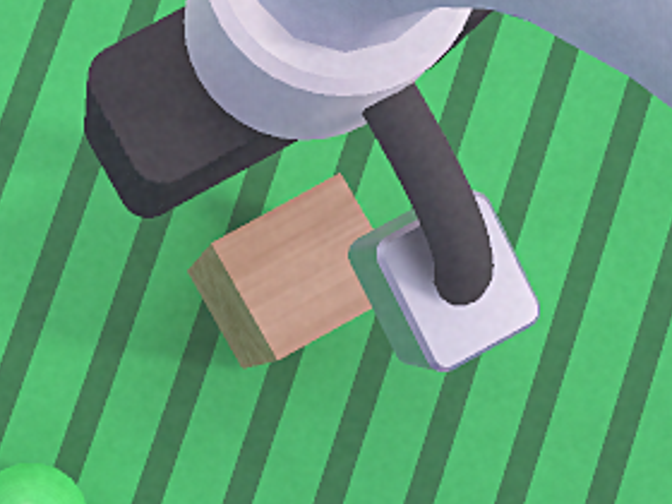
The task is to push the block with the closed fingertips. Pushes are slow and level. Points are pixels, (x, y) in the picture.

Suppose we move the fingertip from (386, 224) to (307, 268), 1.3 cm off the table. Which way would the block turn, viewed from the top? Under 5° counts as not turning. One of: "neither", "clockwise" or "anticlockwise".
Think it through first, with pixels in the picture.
In the picture, it goes mostly left.
The center of mass is at (287, 278). Projected to the push's height, it's at (275, 286).
The push's line passes through the center of mass.
Pushing left, through the center of mass, slides it with almost no turn.
Answer: neither
